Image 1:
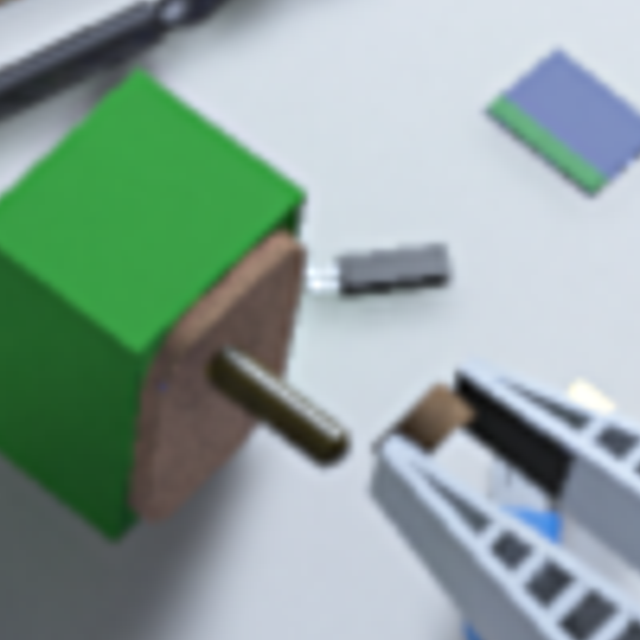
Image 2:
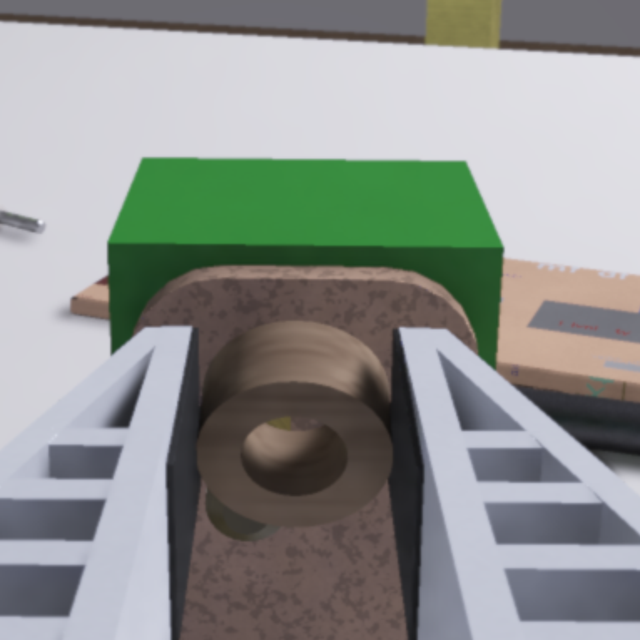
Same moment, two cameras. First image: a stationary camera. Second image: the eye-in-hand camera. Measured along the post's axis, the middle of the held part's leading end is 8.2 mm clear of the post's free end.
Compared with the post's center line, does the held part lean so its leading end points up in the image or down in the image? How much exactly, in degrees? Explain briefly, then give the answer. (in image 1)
Leading end at [405, 414]
10 mm back along its center line: [442, 452]
If it were straight, that would be at [447, 445]
The difference has a component of 8.3 px down in the image
At about 5.55 px/mm, that's 8.3 / 5.55 = 1.5 mm
Its rear end leans asin(1.5 / 10) = 9° that way, so its leading end points up in the image
Answer: up, 9°
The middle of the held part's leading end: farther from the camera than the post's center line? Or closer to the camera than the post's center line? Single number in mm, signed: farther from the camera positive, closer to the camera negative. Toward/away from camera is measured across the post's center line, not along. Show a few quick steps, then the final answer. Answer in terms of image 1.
Image 1: leading end at [405, 414], post at [342, 456]
Image 2: leading end at [295, 393], post at [246, 513]
Let g be the gap along the axis, d the offset away from image 1's camera, and s the offset downward in image 1
s ≈ -13.2 mm
In image 1 it looks 4.6 mm out along the axis: 0.96 g + 0.26 d = 4.6
In image 2 it looks -11.6 mm out along the axis: 0.48 g + 0.73 d + 0.49 s = -11.6
Solving: g = 8.1 mm, d = -12.4 mm
Answer: -12.4
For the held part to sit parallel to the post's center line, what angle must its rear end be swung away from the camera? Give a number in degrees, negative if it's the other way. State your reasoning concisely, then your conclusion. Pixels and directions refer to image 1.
If it were straight, the held part would be seen about 75° from end-on
It's seen about 89° from end-on
Its rear end leans 89 - 75 = 14° farther from the camera, so its leading end points closer to the camera
Answer: -14
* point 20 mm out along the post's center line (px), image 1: [423, 517]
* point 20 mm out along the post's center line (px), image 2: [239, 619]
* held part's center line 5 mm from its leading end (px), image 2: [295, 428]
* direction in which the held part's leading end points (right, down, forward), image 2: [0.03, -0.59, 0.80]
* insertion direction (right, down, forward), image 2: [0.02, -0.35, 0.94]
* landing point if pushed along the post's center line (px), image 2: [295, 360]
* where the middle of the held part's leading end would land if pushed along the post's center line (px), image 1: [371, 388]
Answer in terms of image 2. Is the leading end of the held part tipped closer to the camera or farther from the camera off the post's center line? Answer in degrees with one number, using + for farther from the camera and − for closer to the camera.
-16
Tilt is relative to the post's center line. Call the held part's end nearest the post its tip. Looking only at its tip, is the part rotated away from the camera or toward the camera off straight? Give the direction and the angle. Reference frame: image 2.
Toward the camera, 16°
